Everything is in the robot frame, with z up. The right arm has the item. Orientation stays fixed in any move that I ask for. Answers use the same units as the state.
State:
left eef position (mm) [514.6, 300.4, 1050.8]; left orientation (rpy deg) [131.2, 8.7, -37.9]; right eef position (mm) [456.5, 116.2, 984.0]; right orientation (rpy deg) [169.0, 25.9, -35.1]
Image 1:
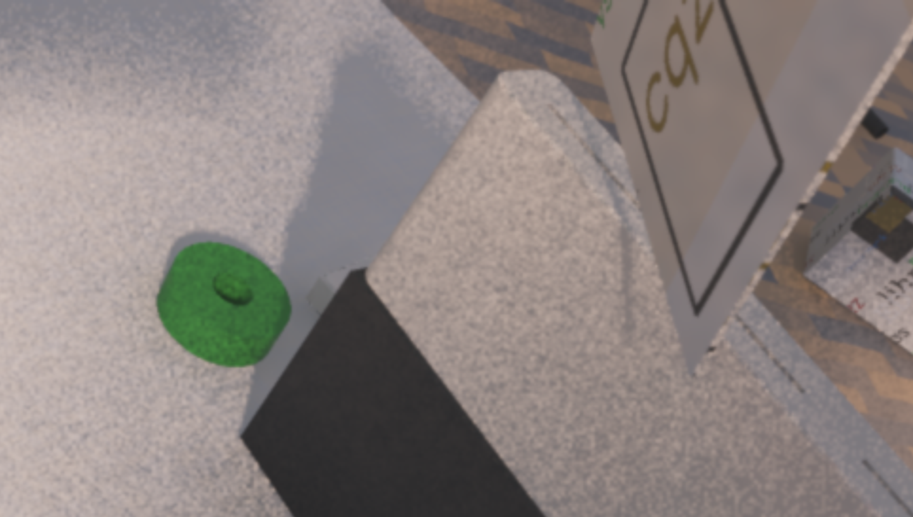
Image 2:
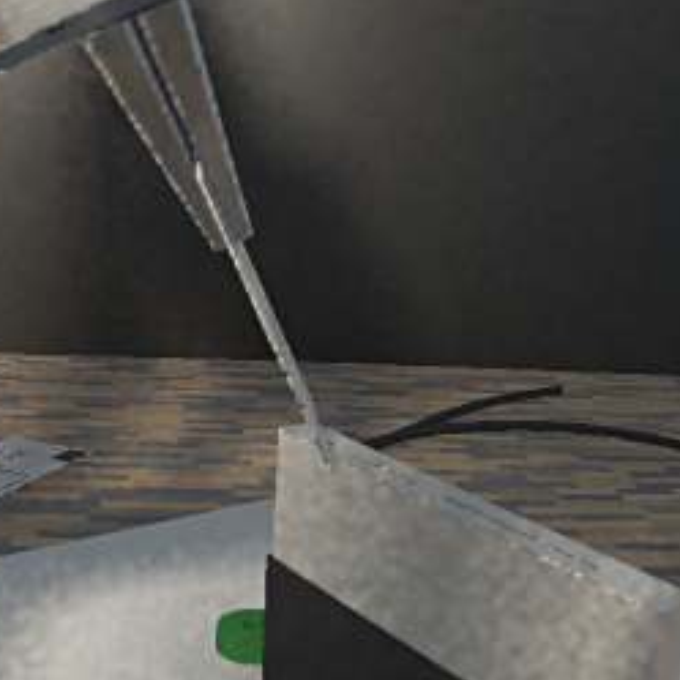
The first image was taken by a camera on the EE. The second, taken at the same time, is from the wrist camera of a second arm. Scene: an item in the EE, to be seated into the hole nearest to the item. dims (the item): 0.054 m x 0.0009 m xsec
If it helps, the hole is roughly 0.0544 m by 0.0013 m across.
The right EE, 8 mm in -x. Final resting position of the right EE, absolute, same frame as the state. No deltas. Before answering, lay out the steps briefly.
Now at [456.5, 116.2, 984.0]
Move by [-8.0, 0.0, 0.0]
x: 456.5 - 8.0 = 448.5
y: 116.2 + 0.0 = 116.2
z: 984.0 + 0.0 = 984.0
So: [448.5, 116.2, 984.0]
